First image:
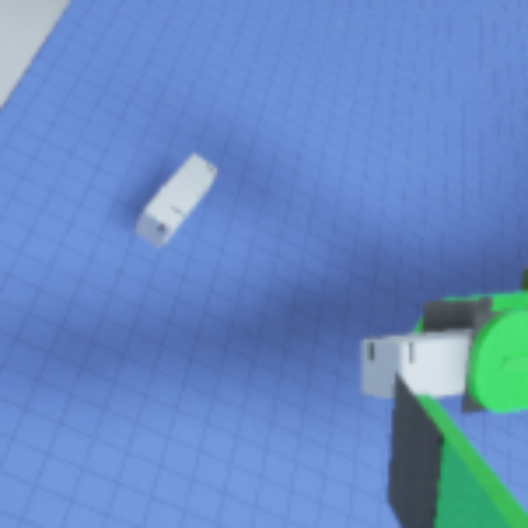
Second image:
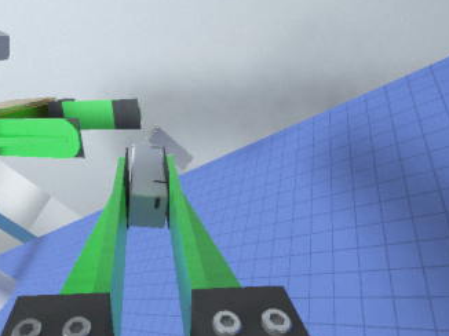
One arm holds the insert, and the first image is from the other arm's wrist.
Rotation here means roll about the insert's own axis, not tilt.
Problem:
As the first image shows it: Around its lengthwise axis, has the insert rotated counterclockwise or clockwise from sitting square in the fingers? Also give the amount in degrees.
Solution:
8 degrees counterclockwise
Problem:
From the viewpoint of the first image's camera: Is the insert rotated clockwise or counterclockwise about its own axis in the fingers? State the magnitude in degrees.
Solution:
8 degrees counterclockwise
